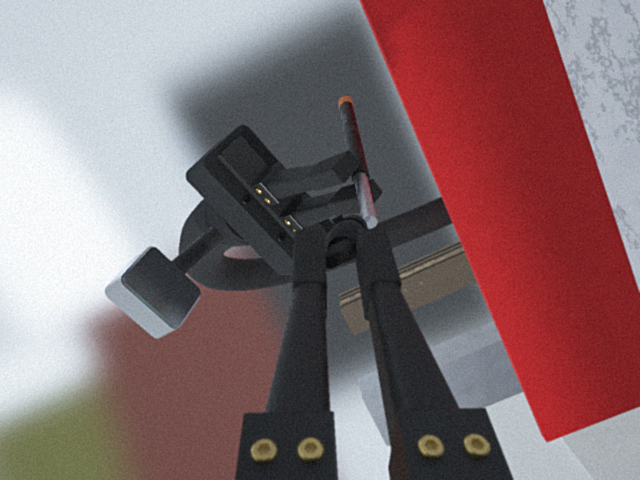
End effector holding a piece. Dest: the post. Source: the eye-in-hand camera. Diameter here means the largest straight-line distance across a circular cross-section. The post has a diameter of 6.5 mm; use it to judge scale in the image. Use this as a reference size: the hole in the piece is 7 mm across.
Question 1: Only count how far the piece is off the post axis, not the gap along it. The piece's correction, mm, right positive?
7.4 mm

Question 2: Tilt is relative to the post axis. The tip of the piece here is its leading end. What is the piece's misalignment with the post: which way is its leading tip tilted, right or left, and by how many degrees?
Right, 6.1 degrees

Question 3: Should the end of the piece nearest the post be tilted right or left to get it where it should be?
left

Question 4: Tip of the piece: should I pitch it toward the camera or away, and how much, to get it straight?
Toward, 27.7°
